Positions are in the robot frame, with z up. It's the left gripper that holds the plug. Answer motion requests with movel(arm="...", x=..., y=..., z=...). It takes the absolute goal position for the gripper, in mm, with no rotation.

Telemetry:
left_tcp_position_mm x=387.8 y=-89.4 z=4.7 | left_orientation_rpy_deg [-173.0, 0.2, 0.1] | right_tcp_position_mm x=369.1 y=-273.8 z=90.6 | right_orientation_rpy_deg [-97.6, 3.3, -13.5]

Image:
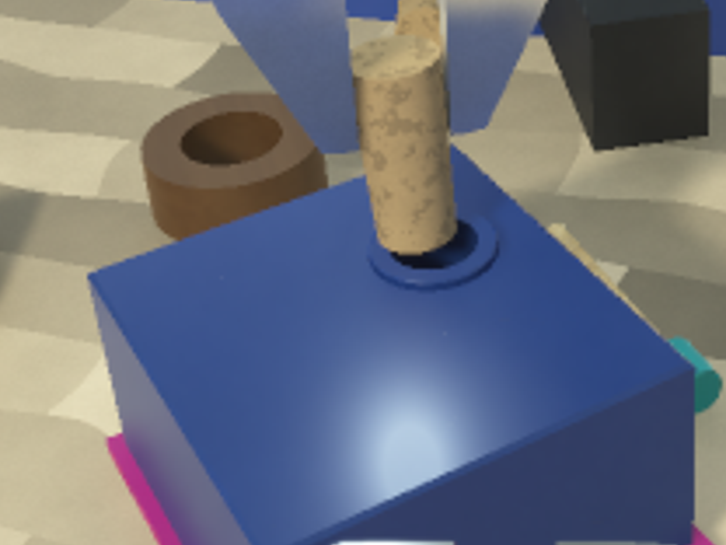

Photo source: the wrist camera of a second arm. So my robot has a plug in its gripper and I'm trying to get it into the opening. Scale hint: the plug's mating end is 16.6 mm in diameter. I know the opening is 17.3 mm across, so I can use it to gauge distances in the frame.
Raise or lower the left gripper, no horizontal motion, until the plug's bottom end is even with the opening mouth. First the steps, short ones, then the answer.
Now at x=387.8 y=-89.4 z=4.7
Move by x=0.0 y=0.0 z=-0.6
x: 387.8 + 0.0 = 387.8
y: -89.4 + 0.0 = -89.4
z: 4.7 - 0.6 = 4.1
Answer: movel(arm="left", x=387.8, y=-89.4, z=4.1)

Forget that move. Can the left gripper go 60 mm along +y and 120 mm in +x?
movel(arm="left", x=507.8, y=-29.4, z=4.7)
